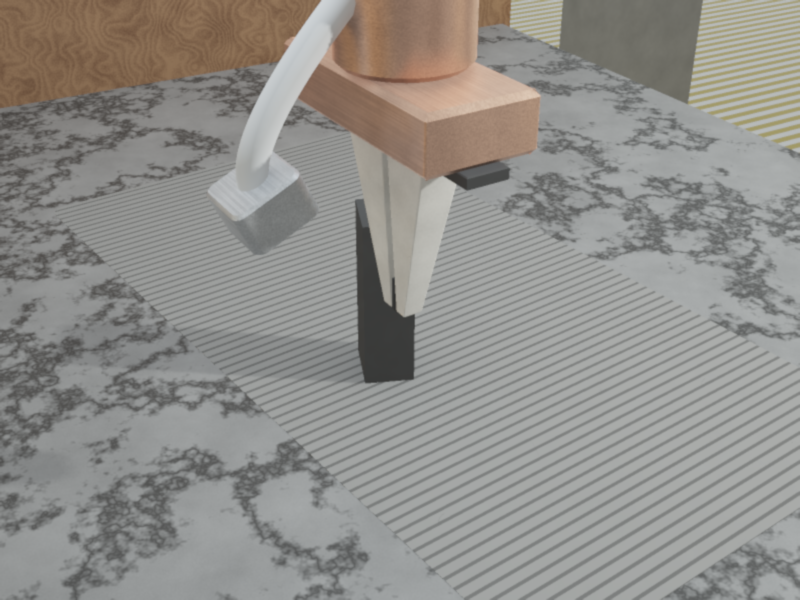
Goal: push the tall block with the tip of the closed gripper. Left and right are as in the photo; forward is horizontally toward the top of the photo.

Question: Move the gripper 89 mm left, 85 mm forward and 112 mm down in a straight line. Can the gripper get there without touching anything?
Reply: No.
